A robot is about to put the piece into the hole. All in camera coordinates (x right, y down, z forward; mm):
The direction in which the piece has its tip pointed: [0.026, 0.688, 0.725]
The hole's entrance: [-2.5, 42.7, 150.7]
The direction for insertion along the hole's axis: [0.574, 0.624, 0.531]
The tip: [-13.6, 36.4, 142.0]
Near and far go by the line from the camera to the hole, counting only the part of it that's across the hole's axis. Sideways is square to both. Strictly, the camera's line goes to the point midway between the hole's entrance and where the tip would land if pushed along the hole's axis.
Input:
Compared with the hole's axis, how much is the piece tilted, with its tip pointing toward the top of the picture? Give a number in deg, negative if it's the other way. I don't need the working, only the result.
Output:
-19

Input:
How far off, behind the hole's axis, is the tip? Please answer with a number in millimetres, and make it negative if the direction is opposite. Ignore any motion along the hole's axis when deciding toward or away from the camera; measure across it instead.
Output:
0

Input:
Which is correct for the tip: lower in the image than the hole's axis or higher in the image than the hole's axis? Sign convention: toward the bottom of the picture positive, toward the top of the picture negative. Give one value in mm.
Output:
4

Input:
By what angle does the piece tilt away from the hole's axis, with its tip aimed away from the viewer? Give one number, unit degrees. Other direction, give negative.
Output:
28
